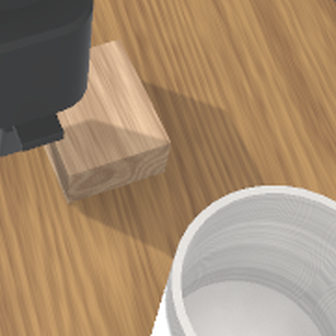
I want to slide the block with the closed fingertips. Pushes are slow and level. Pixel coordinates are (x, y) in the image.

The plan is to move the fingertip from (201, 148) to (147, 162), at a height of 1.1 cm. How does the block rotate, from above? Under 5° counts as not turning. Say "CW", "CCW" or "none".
CW
